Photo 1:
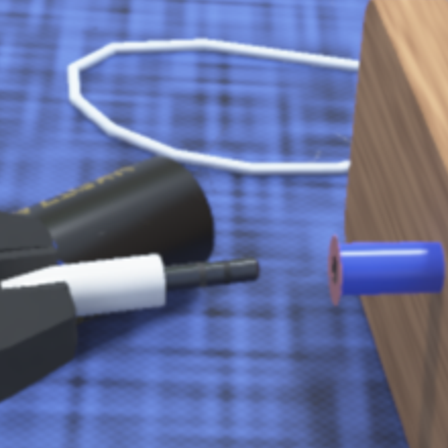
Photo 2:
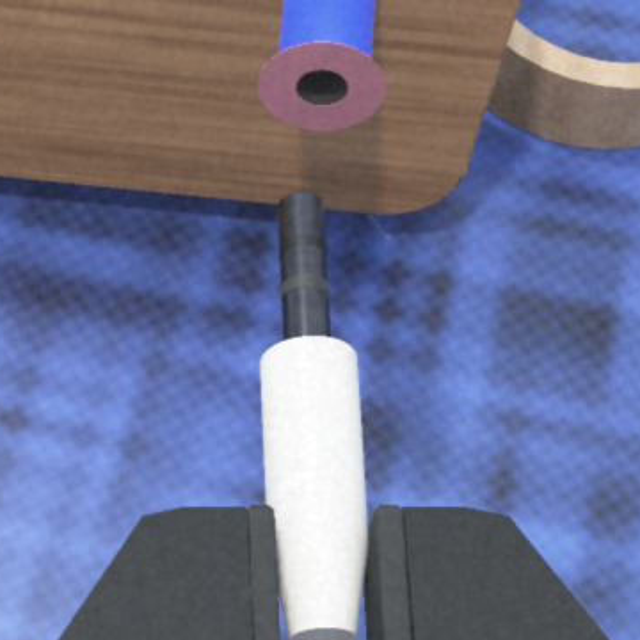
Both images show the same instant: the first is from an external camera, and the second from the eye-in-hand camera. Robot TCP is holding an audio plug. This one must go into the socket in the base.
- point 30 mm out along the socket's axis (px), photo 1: (121, 275)
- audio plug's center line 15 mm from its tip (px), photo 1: (152, 281)
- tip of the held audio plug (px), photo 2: (300, 199)
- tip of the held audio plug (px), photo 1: (257, 268)
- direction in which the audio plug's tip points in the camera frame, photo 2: [0.00, -0.94, 0.35]
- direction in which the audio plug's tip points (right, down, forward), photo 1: [0.95, -0.11, 0.28]
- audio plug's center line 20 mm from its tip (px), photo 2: (312, 434)
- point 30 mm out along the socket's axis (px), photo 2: (293, 419)

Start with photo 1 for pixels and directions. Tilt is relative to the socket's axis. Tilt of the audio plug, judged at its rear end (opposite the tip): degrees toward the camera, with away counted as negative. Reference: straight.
5°
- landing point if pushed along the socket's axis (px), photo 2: (310, 86)
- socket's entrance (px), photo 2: (321, 87)

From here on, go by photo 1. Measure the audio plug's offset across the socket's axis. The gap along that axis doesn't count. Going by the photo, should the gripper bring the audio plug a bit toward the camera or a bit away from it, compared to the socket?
A bit toward the camera, 0.8 mm.

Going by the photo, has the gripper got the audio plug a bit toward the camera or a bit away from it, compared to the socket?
A bit away from the camera, 0.8 mm.

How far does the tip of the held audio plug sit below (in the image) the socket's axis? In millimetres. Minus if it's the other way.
-0.5
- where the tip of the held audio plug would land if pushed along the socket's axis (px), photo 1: (333, 266)

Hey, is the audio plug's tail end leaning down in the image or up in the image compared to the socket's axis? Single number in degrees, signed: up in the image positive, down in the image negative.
-5
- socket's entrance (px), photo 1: (335, 270)
